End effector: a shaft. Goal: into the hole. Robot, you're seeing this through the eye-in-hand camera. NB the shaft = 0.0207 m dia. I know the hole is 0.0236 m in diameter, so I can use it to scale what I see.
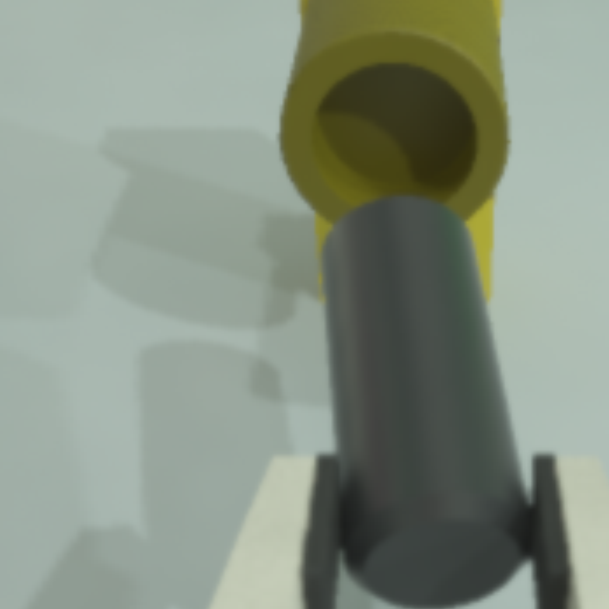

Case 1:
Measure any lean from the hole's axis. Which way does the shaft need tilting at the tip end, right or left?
Right

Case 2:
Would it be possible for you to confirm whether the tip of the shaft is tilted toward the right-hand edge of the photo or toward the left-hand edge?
It is tilted toward the left-hand edge.

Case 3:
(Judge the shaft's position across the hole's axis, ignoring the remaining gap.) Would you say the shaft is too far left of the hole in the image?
No

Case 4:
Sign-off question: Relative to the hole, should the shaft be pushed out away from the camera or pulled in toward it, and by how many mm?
In toward the camera, 7.7 mm

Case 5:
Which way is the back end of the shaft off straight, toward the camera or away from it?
Away from the camera, by 9.2°.
